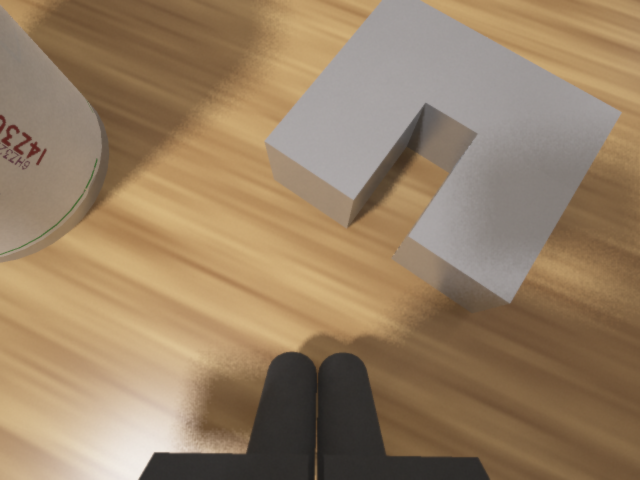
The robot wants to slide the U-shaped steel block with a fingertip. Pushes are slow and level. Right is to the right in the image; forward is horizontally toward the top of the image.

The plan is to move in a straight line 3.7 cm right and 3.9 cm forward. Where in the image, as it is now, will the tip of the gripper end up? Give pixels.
(449, 228)

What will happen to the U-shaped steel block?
It slides, and turns counterclockwise by about 20° (seen from above).

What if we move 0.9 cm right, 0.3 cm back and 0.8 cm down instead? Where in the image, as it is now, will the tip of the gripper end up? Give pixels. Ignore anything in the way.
(350, 383)

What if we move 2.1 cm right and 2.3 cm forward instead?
(396, 283)

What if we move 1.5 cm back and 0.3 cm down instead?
(317, 438)

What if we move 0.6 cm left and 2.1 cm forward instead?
(296, 291)
